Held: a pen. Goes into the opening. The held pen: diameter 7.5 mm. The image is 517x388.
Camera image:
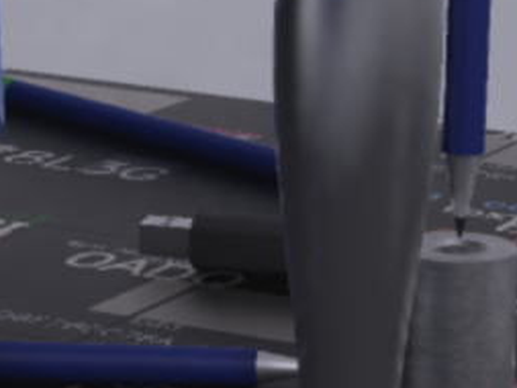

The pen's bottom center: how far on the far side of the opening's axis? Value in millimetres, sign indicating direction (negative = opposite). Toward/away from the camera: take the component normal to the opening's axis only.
-0.1
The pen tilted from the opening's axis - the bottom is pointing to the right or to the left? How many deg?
0°
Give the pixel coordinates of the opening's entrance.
[457, 246]
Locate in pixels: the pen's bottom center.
[459, 236]
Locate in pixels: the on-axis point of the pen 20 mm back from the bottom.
[464, 123]
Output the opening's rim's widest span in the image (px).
51 px
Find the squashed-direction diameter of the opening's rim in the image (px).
13 px
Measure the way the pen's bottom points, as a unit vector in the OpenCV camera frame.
[-0.04, 0.98, 0.20]
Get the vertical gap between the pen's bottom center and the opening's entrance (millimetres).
1.8 mm
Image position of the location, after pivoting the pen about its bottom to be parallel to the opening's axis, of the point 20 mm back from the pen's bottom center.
[463, 123]
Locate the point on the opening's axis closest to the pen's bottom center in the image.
[458, 236]
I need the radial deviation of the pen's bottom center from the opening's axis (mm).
0.3 mm
